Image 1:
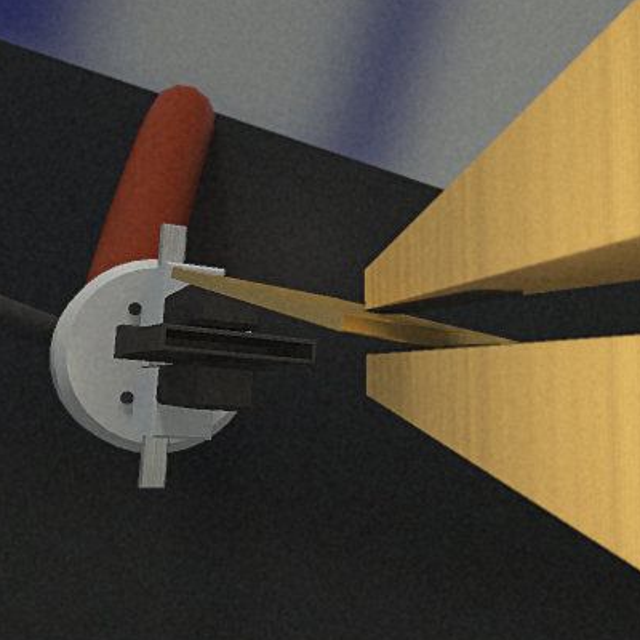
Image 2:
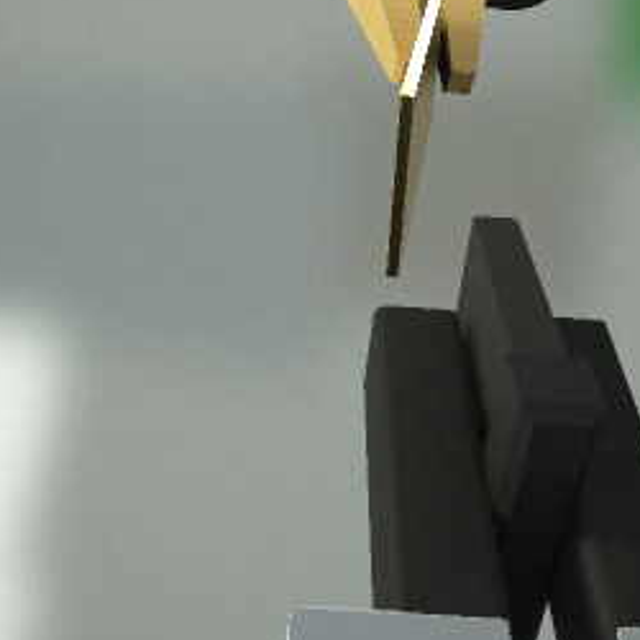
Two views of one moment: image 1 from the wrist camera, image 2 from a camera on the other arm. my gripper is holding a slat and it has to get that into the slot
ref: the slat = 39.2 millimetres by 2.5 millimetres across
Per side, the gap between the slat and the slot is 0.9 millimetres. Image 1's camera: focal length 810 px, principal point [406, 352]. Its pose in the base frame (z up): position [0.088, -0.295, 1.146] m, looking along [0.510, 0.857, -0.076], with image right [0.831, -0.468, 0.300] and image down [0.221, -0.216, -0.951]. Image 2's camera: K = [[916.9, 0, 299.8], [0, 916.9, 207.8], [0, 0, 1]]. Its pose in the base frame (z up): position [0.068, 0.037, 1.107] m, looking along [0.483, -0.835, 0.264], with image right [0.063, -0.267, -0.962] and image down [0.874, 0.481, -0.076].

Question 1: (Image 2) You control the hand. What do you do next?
Tilt the slat's tail end 10° left and 3° toward the camera, pivoting on its tip. Turn it 3° counterclockwise, as seen from its tail end. Move the slat 8 mm right and 12 mm away from the camera. Then push it straight in.
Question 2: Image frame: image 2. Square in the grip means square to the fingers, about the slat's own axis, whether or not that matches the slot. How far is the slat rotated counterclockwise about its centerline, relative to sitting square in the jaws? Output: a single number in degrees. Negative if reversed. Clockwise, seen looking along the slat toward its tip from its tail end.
-8
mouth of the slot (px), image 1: [242, 344]
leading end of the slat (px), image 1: [255, 288]
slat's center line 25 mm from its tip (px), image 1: [298, 299]
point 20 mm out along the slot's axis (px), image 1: [271, 342]
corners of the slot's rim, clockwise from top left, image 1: [166, 328], [313, 344], [311, 359], [165, 345]
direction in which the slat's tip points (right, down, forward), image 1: [-0.51, -0.16, 0.85]
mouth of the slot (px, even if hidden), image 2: [472, 328]
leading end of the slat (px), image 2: [398, 191]
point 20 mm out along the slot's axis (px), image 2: [457, 264]
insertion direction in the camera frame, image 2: [-0.02, 0.48, -0.87]
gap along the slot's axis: 30 mm
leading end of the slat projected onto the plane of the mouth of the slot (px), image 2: [412, 278]
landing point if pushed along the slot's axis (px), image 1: [213, 298]
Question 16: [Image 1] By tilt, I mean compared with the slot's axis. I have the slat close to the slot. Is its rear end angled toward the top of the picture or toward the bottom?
Bottom
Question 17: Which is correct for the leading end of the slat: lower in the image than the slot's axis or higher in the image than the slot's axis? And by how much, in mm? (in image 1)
higher, 13 mm
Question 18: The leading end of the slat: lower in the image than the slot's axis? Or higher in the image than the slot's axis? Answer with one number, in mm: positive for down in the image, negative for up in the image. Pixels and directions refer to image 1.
-13
